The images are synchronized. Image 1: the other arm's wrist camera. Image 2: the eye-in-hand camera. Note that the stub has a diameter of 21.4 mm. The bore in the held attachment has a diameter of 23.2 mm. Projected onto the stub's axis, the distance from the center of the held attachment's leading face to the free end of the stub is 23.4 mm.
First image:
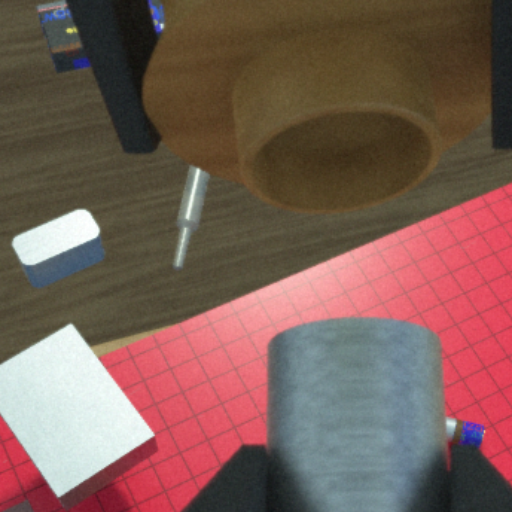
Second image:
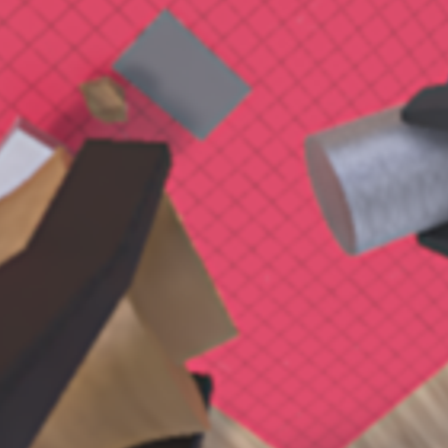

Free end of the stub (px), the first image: [354, 348]
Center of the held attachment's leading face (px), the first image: [342, 164]
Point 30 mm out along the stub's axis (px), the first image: [348, 135]
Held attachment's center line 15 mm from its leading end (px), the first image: [326, 66]
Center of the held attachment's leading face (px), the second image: [203, 262]
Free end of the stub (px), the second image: [329, 197]
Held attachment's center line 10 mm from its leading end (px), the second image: [143, 290]
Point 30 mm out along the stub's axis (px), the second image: [154, 260]
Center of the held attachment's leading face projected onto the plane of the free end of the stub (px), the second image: [339, 212]
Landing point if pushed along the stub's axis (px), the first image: [346, 337]
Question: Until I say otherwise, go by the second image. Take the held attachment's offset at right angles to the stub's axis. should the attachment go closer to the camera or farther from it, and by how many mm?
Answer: farther from the camera, 2.7 mm
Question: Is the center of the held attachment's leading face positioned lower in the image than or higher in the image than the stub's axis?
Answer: Lower
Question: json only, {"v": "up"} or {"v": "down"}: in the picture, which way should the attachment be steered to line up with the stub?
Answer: {"v": "up"}
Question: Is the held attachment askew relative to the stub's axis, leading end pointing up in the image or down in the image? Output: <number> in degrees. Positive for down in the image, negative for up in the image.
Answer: -5
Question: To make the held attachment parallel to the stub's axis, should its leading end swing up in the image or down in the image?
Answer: Down
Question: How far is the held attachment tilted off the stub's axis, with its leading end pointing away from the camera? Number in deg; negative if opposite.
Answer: -4
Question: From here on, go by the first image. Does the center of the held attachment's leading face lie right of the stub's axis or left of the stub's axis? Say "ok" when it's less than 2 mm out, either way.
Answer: ok
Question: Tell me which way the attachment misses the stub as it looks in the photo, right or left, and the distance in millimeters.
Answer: Left, 0.9 millimeters
